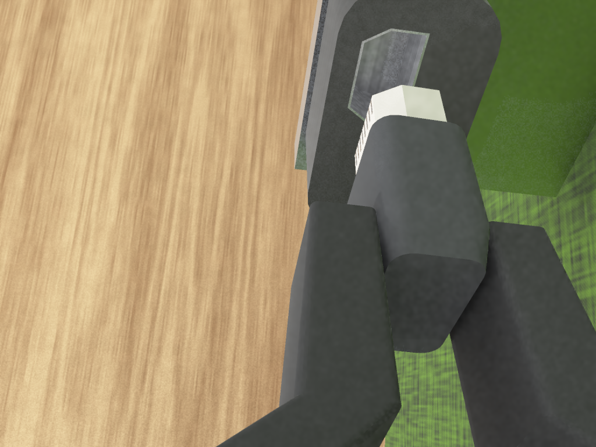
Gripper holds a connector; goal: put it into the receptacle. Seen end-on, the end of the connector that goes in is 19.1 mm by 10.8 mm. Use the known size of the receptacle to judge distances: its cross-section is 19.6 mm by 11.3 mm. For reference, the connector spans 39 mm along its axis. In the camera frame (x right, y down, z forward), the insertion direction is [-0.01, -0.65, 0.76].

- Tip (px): [392, 130]
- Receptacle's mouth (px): [385, 79]
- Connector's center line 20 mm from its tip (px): [403, 209]
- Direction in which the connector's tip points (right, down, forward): [0.02, -0.73, 0.69]
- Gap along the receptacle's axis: 15 mm
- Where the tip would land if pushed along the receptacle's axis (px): [382, 88]
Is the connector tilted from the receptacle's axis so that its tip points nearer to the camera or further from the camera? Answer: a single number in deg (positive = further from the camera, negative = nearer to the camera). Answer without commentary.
-5
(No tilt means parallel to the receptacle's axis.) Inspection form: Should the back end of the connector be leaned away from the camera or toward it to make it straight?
The back end should be leaned 5° toward the camera.
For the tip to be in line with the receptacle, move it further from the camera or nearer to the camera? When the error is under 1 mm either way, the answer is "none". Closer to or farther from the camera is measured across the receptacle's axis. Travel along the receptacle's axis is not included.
Nearer
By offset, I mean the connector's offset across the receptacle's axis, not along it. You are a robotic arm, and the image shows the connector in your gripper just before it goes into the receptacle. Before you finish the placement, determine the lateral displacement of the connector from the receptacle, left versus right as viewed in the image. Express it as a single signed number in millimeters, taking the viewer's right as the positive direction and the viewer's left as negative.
-1 mm
